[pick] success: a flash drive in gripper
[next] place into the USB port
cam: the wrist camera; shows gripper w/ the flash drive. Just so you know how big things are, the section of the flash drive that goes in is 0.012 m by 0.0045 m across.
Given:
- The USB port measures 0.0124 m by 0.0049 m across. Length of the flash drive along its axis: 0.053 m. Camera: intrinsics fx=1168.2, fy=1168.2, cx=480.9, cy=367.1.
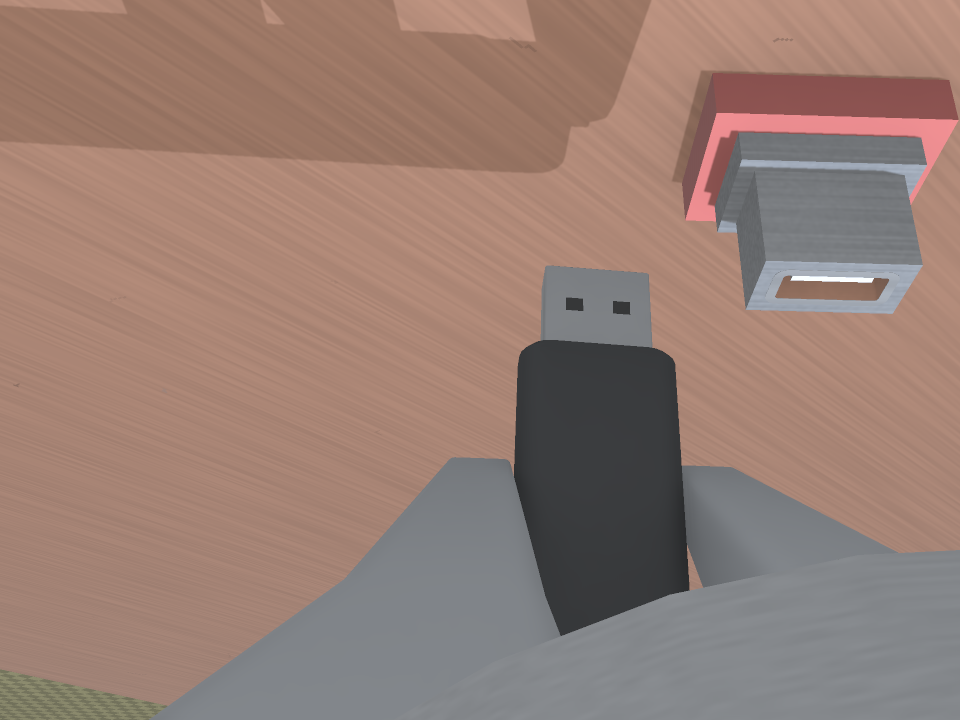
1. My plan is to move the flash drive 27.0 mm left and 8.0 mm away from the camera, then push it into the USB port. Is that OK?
No. That move goes the wrong way. Swing the flash drive's tail end 7.1° away from the camera, pivoting on its tip. Roll it 2.1° counterclockwise, as seen from its tail end. Shift the flash drive 27.0 mm right and 8.0 mm away from the camera. Then guide it straight in.
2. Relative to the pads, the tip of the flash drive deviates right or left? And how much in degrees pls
2.5° right
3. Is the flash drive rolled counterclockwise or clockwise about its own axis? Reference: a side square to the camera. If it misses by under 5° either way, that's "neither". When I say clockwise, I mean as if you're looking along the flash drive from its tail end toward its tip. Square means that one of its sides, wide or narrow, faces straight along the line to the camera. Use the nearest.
Clockwise
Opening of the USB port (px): (831, 288)
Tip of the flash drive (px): (594, 280)
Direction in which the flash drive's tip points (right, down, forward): [0.05, -0.81, 0.59]
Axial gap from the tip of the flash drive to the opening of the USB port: 0.6 mm
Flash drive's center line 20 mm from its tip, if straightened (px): (600, 434)
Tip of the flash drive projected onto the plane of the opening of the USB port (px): (594, 276)
